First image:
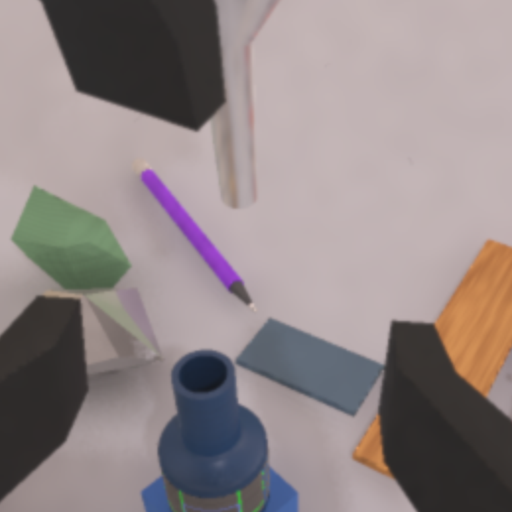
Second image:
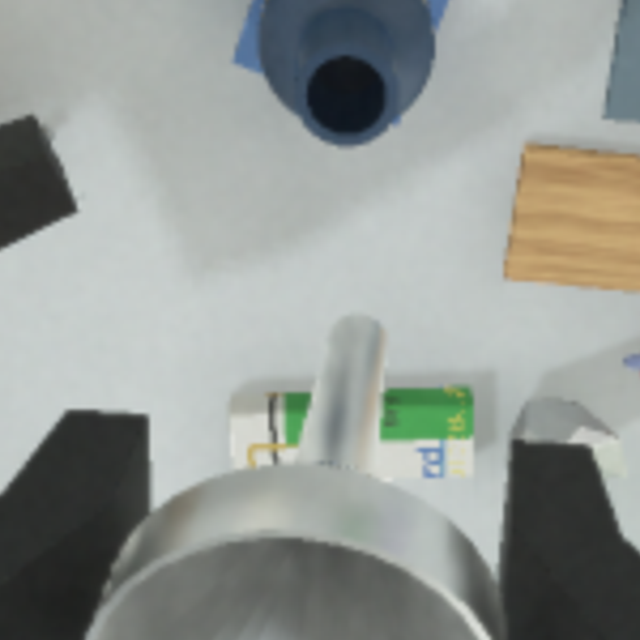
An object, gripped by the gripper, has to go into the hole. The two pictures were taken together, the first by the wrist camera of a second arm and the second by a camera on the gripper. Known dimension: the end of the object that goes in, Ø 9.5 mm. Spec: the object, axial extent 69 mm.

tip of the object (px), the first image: (239, 196)
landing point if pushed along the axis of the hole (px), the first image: (252, 387)
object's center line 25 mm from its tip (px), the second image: (340, 440)
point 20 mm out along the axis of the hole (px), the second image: (346, 132)
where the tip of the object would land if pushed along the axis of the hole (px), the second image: (355, 178)
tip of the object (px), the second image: (357, 339)
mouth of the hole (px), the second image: (346, 96)
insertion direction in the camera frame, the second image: [-0.08, -0.46, 0.89]
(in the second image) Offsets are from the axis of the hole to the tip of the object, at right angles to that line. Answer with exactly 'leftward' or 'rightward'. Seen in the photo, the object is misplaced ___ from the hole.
rightward
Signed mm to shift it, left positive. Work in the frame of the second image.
1 mm
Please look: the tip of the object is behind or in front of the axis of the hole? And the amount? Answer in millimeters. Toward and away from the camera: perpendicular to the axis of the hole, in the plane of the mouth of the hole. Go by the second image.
14 mm behind
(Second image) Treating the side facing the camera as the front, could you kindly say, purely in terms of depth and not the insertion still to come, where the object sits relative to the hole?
Behind it
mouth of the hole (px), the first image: (203, 373)
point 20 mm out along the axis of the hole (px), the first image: (196, 323)
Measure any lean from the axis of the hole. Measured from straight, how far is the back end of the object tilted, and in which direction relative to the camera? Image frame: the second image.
2°, away from the camera
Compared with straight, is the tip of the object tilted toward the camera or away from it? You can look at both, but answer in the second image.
The tip is tilted 2° toward the camera.
